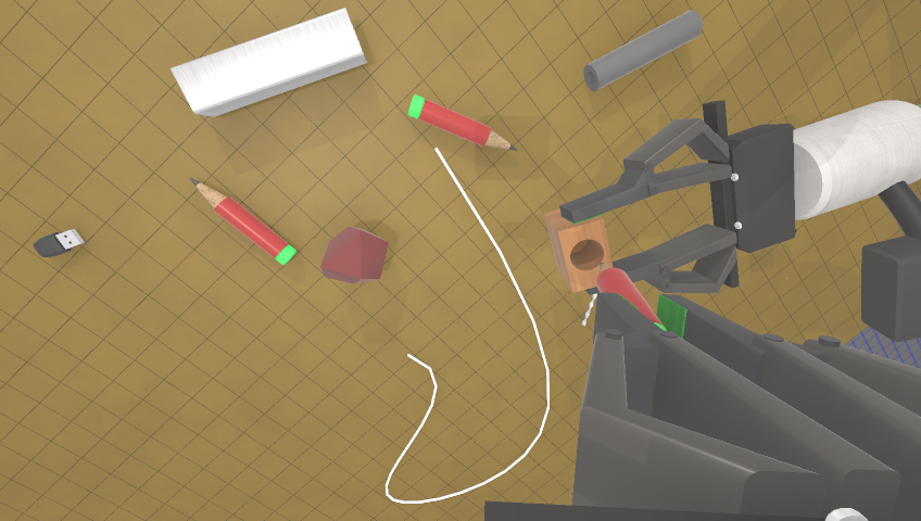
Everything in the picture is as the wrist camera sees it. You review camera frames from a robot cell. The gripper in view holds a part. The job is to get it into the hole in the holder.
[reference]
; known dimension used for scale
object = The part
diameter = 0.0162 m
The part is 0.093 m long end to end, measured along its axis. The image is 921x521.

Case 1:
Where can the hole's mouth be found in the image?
(587, 255)
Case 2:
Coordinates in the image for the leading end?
(601, 263)
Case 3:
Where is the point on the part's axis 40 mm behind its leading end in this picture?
(618, 291)
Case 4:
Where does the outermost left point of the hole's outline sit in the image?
(570, 255)
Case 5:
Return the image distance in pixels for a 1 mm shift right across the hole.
1.6
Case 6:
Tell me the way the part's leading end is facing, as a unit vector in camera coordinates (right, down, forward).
[0.13, -0.35, 0.93]
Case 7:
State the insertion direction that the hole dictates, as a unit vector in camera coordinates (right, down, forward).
[0.03, -0.35, 0.94]
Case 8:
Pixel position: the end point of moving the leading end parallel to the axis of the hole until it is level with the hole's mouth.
(591, 252)
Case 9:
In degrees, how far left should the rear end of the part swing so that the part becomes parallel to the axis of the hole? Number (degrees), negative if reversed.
-6
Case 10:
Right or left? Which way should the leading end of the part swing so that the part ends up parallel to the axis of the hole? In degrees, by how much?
left, 6 degrees
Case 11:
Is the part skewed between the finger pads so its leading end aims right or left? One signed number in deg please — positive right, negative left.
5
